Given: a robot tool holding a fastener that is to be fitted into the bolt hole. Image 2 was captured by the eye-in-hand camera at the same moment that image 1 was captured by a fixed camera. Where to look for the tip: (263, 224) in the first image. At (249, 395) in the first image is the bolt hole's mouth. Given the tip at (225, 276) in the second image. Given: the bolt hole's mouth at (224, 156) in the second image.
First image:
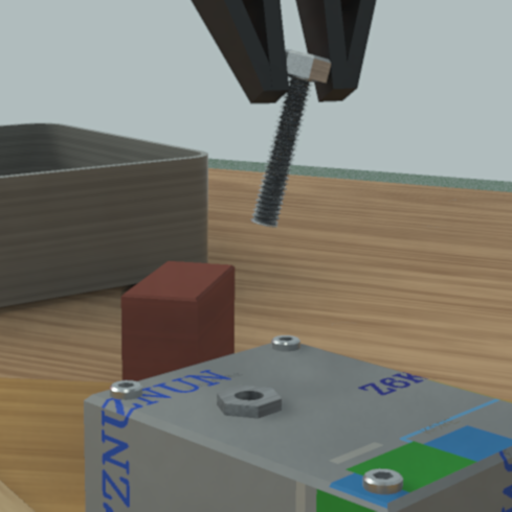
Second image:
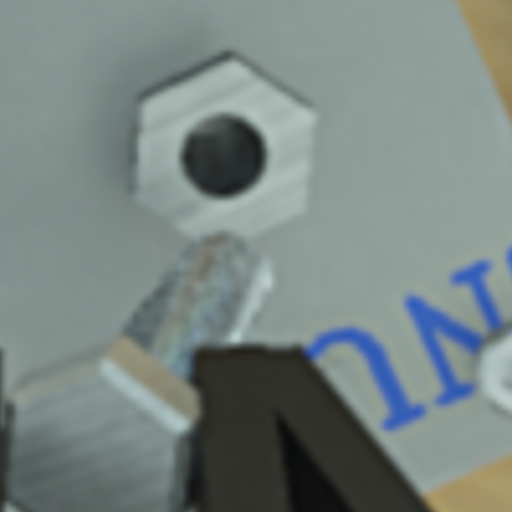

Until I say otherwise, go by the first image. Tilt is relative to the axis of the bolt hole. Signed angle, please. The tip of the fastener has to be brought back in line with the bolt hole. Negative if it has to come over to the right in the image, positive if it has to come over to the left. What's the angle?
-14°

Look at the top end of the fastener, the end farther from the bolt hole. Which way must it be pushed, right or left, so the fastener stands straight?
Left

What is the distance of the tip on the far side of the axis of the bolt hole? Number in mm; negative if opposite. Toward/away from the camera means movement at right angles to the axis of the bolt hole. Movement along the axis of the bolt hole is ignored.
-0.1

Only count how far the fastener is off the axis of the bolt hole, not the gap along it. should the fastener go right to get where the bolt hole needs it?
no

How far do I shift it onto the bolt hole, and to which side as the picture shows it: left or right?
2.3 mm to the left

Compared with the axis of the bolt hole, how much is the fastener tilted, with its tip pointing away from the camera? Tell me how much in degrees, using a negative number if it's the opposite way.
-5

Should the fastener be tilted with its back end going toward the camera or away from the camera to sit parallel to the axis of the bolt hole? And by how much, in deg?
Toward, 5°
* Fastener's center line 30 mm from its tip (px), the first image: (306, 56)
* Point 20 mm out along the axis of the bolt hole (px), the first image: (249, 286)
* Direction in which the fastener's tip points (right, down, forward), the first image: [-0.25, 0.97, 0.08]
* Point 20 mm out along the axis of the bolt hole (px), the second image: (250, 239)
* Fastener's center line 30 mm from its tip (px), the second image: (93, 461)
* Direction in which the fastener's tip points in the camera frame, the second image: [0.23, -0.28, 0.93]
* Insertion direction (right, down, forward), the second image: [-0.02, -0.29, 0.96]
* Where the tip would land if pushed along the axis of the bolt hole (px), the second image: (188, 141)
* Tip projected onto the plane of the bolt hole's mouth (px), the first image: (262, 395)

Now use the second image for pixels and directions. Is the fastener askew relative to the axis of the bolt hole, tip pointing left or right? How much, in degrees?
Right, 14°

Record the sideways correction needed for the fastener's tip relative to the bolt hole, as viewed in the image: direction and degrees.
Left, 14°
